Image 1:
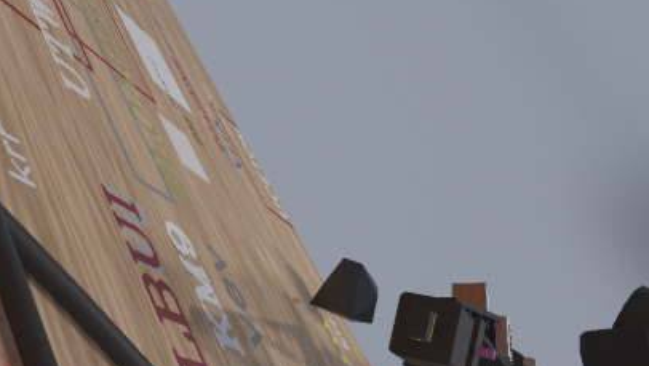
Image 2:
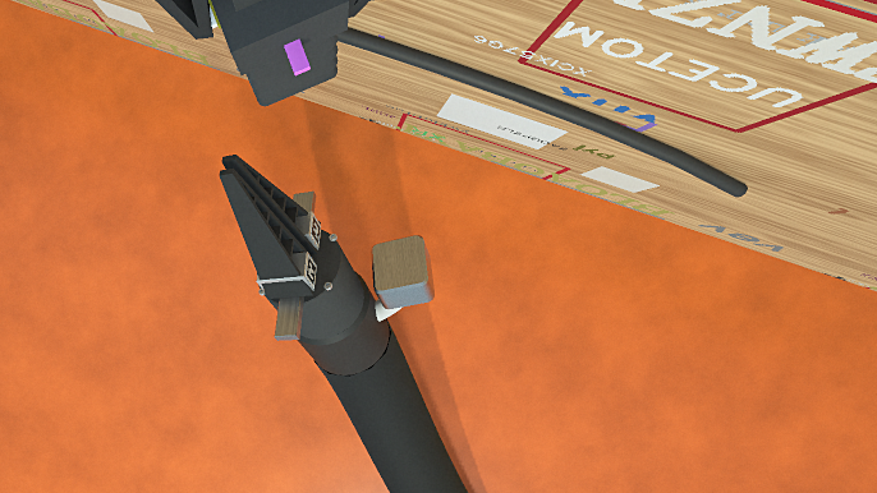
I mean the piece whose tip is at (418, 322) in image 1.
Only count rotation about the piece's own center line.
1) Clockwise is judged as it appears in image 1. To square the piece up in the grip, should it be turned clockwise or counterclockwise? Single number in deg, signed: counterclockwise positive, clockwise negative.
+13
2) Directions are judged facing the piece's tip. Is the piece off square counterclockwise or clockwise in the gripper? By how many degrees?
clockwise, 13°
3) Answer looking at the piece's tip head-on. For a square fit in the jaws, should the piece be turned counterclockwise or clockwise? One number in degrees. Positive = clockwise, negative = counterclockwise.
-13
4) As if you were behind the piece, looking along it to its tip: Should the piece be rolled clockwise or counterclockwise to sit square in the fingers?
clockwise
